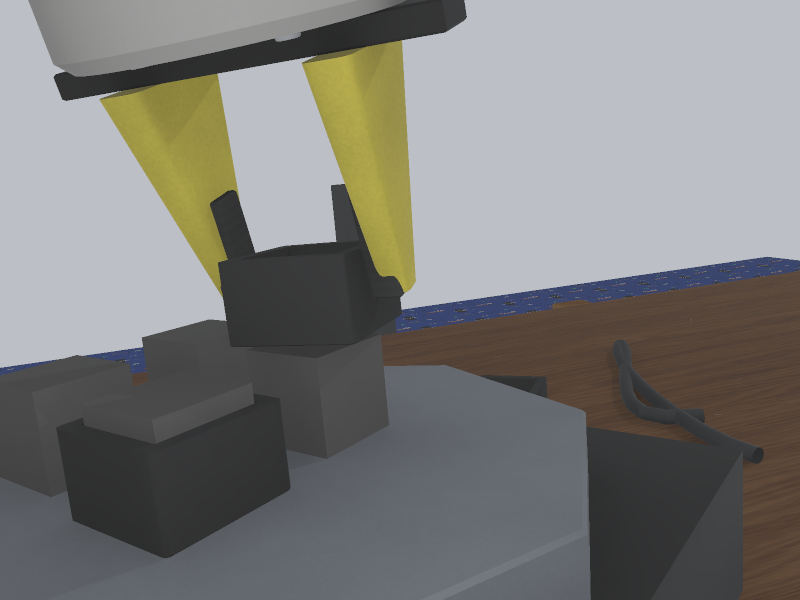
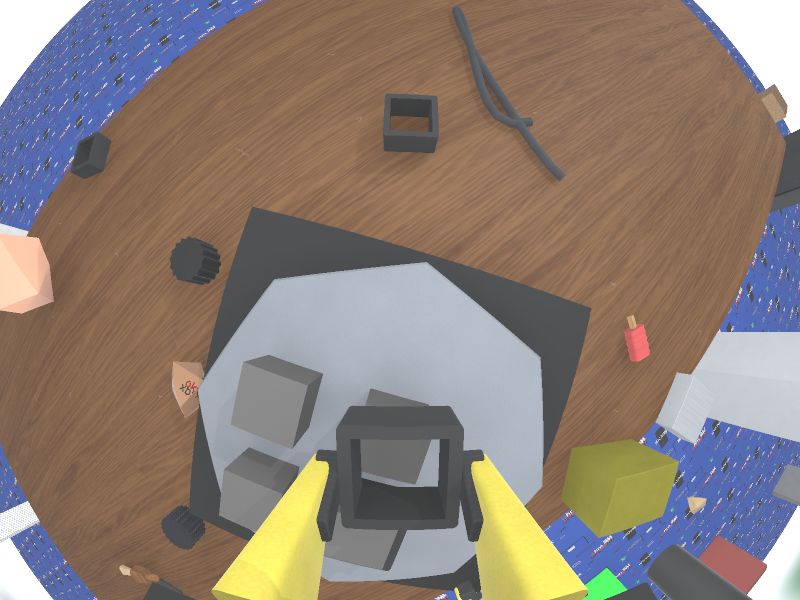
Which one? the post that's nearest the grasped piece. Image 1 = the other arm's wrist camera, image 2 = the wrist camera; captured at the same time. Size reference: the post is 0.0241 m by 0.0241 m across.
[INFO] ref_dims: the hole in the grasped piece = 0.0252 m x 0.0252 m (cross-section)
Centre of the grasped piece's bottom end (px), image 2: [400, 453]
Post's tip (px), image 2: [391, 446]

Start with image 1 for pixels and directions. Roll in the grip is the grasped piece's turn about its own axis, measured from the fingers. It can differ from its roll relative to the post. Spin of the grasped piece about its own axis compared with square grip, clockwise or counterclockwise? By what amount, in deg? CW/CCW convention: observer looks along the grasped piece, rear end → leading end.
0°
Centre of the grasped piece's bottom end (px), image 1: [320, 329]

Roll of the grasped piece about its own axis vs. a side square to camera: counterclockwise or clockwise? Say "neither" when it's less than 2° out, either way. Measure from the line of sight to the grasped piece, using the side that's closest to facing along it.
Clockwise

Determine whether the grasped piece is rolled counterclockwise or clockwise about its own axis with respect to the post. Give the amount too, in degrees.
Counterclockwise, 16°

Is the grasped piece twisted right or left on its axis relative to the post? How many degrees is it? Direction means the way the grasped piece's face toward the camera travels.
Right, 16°
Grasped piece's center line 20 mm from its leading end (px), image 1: [310, 250]

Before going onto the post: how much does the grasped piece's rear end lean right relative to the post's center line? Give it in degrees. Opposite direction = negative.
-1
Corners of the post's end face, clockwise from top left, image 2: [365, 403], [437, 423], [415, 484], [347, 467]

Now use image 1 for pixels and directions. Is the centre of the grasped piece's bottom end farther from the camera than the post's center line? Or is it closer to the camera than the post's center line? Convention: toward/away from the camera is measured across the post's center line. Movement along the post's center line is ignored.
Closer

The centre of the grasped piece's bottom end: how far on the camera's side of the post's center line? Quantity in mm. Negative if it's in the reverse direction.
+2.4
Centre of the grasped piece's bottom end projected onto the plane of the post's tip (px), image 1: [321, 343]
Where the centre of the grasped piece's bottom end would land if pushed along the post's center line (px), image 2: [399, 449]
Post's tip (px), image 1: [313, 341]
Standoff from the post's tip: 3.4 mm
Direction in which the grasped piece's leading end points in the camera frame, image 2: [0.00, 0.07, 1.00]
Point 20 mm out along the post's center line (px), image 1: [305, 263]

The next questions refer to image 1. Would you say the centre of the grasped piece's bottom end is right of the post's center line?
Yes

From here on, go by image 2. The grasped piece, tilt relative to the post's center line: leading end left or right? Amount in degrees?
Right, 1°

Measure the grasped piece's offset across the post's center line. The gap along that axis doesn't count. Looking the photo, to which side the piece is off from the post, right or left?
Right

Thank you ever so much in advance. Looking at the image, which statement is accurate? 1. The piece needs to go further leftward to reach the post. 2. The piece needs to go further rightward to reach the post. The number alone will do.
1
